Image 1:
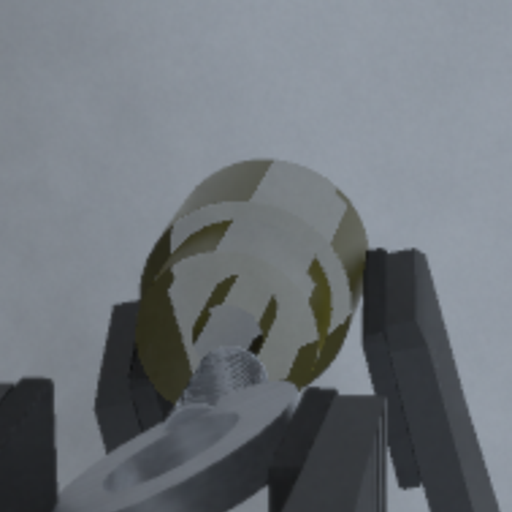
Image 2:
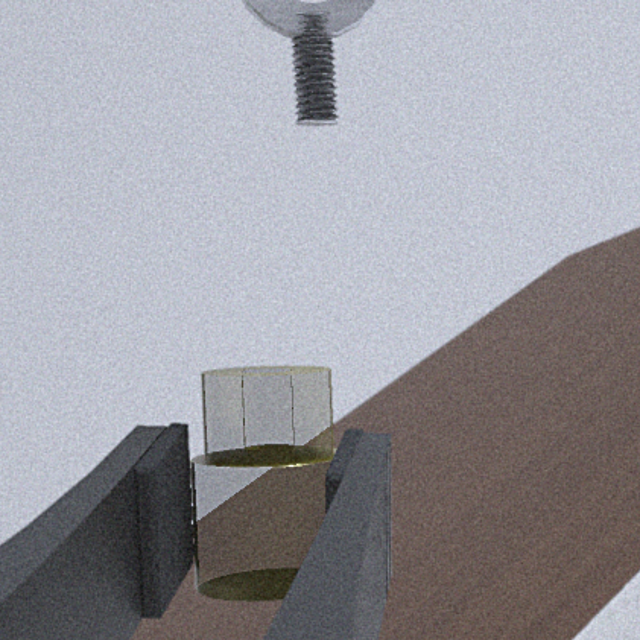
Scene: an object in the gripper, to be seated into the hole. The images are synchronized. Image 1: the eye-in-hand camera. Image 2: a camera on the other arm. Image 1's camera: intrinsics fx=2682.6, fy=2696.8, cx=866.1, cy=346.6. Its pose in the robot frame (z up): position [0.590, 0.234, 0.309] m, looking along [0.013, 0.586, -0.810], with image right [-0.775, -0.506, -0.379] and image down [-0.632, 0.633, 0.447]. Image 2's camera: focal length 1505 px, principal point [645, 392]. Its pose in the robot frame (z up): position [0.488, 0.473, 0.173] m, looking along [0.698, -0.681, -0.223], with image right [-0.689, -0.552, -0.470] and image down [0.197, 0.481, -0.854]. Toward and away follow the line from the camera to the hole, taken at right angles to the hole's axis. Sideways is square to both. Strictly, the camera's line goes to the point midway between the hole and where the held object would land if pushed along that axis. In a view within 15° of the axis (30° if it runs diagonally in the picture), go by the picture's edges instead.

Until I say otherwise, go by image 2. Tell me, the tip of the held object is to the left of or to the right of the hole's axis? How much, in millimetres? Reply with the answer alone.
6.5 mm right
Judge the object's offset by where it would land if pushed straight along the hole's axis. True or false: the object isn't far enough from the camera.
False
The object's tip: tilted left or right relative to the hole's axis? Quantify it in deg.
1° right
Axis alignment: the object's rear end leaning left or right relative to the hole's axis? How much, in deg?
1° left
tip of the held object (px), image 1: [233, 379]
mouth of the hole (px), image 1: [227, 338]
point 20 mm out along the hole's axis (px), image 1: [182, 422]
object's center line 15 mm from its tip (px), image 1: [191, 456]
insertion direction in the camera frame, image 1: [-0.07, -0.30, 0.95]
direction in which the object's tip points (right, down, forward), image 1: [-0.05, -0.31, 0.95]
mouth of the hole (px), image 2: [266, 370]
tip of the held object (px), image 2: [317, 124]
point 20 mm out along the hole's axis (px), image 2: [259, 188]
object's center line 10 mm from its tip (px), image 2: [312, 33]
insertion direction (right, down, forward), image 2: [0.01, 0.99, 0.10]
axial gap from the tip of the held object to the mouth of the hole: 27.2 mm
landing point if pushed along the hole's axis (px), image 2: [325, 366]
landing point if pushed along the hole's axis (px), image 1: [287, 269]
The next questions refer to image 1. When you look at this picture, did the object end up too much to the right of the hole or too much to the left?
right
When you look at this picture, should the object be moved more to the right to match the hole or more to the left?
left
